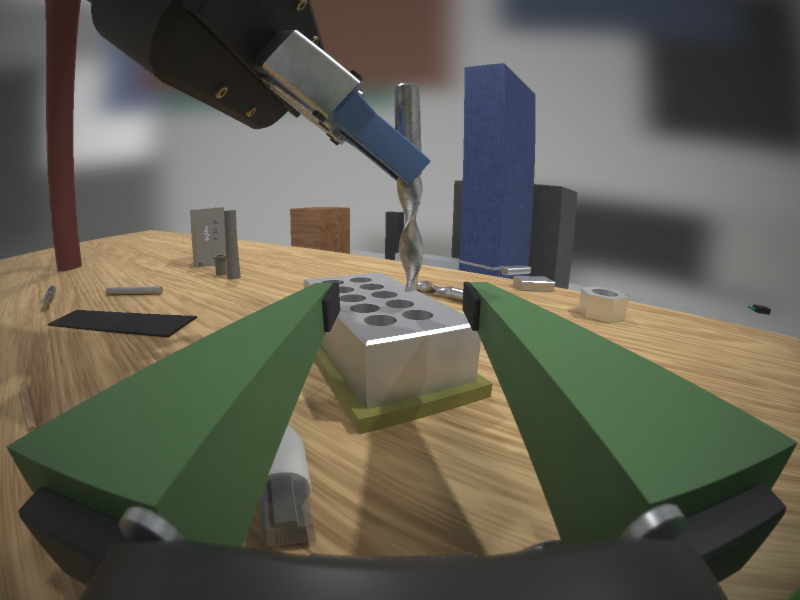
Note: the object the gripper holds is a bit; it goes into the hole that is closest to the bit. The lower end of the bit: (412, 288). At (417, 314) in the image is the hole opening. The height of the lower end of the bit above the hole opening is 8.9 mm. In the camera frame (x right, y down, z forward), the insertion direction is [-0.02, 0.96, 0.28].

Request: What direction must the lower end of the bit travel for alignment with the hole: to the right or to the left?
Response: right
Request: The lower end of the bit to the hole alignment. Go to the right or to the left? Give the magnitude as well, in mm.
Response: right, 2.4 mm
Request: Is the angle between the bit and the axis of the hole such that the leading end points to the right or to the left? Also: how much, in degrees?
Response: right, 3°
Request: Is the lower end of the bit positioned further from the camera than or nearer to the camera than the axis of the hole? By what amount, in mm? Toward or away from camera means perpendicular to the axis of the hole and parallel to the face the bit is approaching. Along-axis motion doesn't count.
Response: further, 4.5 mm
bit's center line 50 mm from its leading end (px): (408, 156)
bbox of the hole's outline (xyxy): [401, 309, 433, 320]
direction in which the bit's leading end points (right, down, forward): [0.03, 0.96, 0.29]
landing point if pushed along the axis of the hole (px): (411, 310)
